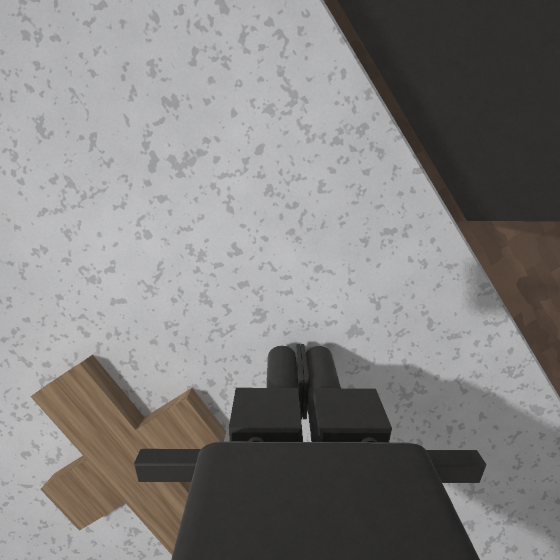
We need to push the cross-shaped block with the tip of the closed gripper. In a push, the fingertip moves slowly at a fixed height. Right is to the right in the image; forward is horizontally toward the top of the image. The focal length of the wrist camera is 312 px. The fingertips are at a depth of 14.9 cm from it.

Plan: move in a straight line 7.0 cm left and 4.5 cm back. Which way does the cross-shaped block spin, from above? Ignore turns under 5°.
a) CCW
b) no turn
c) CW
b

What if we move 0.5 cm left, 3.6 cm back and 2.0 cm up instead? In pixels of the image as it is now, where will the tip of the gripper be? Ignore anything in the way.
[290, 461]

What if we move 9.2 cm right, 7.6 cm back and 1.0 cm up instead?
[486, 515]
